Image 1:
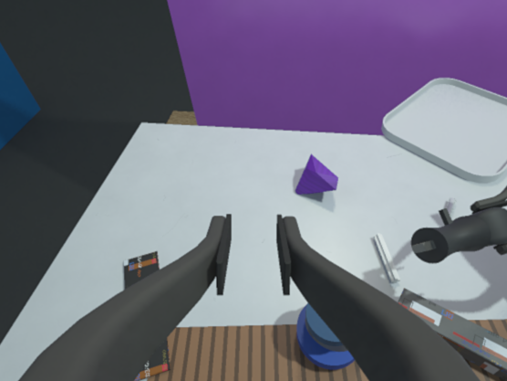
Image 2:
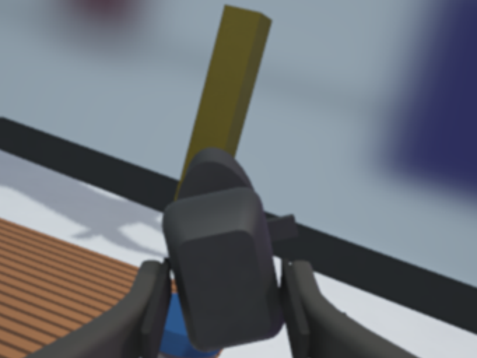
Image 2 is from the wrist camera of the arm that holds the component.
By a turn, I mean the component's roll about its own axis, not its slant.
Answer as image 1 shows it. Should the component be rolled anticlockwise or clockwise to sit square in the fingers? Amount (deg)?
12.5° anticlockwise
